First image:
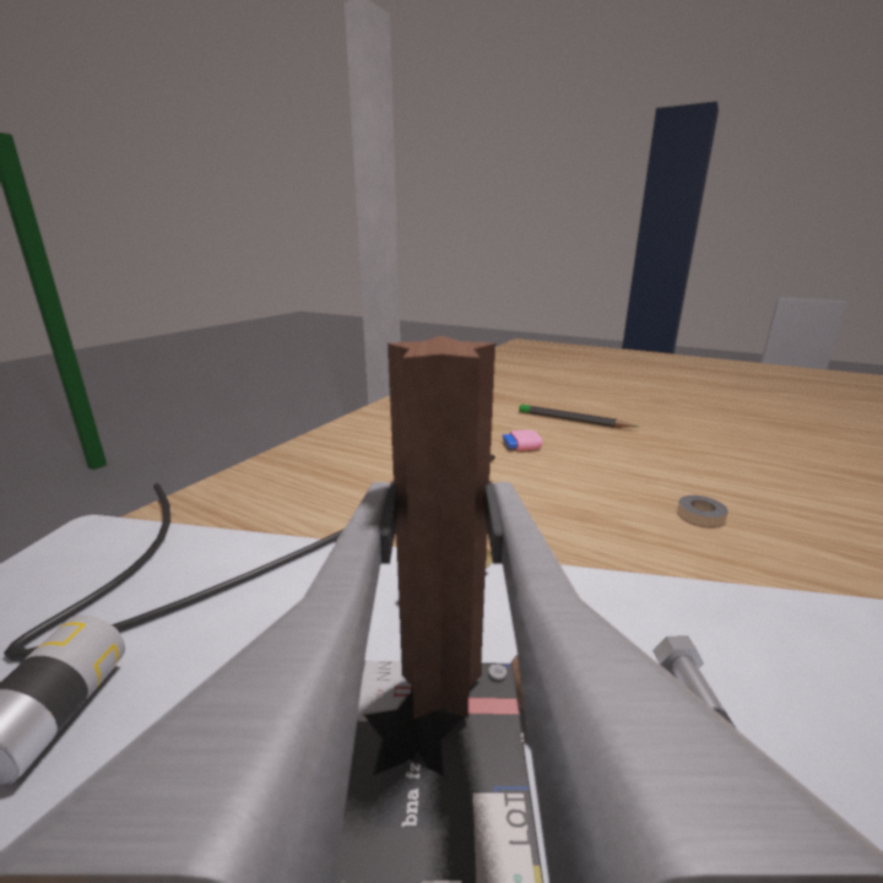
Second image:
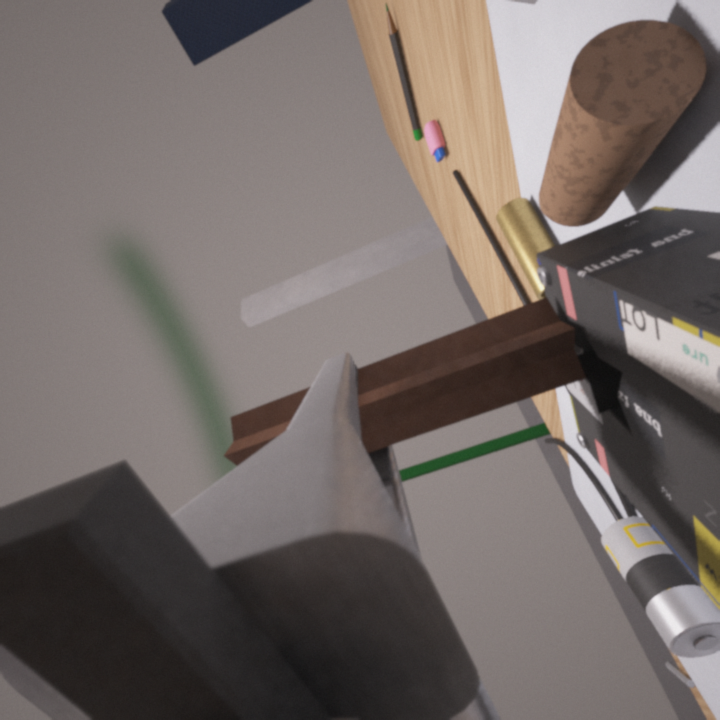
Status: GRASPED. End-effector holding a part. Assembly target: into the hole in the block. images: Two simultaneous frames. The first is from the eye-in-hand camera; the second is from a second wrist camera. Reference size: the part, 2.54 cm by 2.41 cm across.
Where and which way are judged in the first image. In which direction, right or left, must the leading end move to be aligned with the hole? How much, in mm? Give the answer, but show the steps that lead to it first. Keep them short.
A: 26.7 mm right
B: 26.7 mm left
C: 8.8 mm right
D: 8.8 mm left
Leading end at (441, 686), hole at (412, 729)
Gap along the axis ≈ 2.2 mm
Pushed straight in, it lands at (441, 691)
Its miss has a component of 29.4 px right
Scale that way ≈ 3.36 px/mm
Offset = 29.4 / 3.36 = 8.8 mm
Answer: D
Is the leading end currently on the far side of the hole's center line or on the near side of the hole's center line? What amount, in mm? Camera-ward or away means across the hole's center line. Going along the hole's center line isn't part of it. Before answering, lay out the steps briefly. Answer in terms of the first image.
The first image: leading end at (441, 686), hole at (412, 729)
The second image: leading end at (562, 339), hole at (598, 380)
Let g be the gap along the axis, d the offset away from the first image's camera, and s the offset to the right in the first image
s ≈ 8.8 mm
In the first image it looks 10.8 mm out along the axis: 0.6 g + 0.8 d - 0.04 s = 10.8
In the second image it looks 3.8 mm out along the axis: 0.95 g + 0.26 d - 0.17 s = 3.8
Solving: g = 2.2 mm, d = 12.3 mm
Answer: far side, 12.3 mm
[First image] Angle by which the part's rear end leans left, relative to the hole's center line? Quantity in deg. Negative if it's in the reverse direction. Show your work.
Leading end at (441, 686)
50 mm back along its center line: (441, 550)
If it were straight, that would be at (441, 550)
The difference has a component of 0.0 px left
At about 3.72 px/mm, that's 0.0 / 3.72 = 0.0 mm
Its rear end leans asin(0.0 / 50) = 0° that way
Answer: 0
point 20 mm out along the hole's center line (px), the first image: (410, 678)
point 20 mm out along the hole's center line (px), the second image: (524, 405)
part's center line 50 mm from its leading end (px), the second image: (400, 397)
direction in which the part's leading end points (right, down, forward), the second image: [0.92, -0.35, -0.16]
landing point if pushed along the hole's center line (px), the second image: (569, 337)
